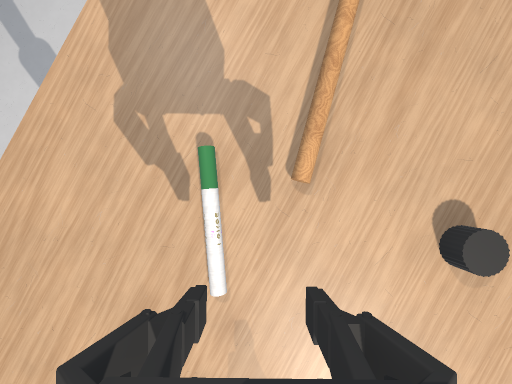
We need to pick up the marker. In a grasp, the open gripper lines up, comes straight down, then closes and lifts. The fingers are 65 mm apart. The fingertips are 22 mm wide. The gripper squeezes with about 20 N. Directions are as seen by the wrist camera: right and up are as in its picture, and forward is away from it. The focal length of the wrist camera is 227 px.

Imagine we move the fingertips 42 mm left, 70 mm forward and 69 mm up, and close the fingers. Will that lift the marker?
Yes.
